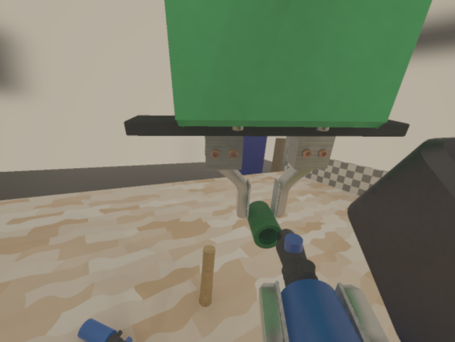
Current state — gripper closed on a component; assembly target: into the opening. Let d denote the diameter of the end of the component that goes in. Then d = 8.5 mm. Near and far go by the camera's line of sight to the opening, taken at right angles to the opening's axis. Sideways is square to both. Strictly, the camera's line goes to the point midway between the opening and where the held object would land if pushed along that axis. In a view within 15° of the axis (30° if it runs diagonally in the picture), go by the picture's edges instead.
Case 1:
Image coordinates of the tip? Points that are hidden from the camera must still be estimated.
(285,236)

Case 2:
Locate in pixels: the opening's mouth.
(268,237)

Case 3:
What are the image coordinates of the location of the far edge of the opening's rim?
(272,244)

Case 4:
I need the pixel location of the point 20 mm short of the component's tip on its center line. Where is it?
(297,272)

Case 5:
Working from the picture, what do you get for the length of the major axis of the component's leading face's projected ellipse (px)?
18

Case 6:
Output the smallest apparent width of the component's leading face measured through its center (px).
14

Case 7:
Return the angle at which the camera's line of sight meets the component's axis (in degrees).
40

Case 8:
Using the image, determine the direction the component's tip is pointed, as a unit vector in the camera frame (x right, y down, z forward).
[0.07, -0.33, 0.94]

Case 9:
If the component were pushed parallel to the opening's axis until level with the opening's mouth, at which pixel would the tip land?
(282,230)

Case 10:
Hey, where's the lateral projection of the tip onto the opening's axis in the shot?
(270,242)

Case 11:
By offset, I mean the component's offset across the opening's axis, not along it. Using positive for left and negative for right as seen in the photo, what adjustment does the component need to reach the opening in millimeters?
+7.5 mm

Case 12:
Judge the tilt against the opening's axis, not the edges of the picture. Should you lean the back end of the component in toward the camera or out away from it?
away

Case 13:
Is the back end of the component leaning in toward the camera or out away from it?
toward

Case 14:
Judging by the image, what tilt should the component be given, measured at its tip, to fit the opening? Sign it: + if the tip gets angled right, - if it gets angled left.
-7°

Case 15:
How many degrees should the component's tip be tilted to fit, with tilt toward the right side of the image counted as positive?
-7°
